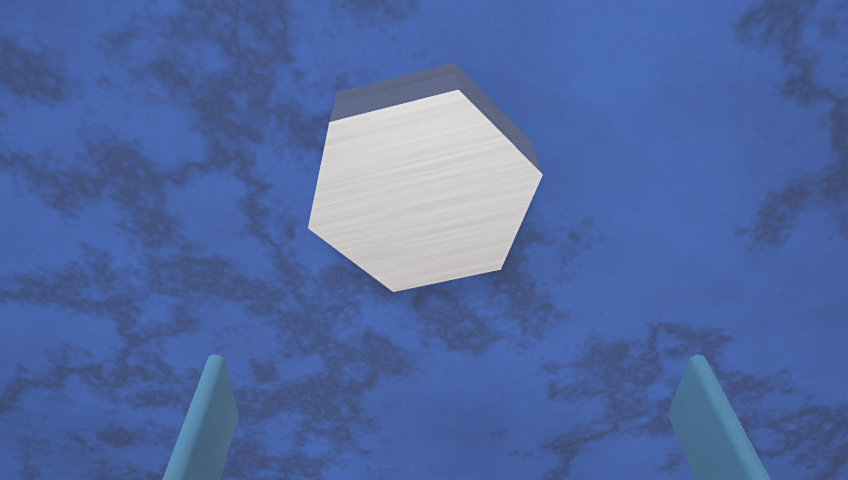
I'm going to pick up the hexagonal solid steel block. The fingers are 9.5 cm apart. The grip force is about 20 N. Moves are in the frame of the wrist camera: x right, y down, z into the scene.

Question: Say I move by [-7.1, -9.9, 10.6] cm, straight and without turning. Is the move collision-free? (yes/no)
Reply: no

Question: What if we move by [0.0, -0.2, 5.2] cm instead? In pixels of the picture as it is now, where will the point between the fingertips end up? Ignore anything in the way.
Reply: [447, 336]

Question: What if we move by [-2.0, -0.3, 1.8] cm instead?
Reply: [368, 355]

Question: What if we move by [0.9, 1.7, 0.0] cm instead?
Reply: [499, 463]

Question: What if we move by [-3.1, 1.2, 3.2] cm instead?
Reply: [332, 400]

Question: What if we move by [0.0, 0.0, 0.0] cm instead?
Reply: [456, 384]

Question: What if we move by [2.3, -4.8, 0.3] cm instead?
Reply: [560, 163]

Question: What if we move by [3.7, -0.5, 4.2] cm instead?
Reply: [580, 331]
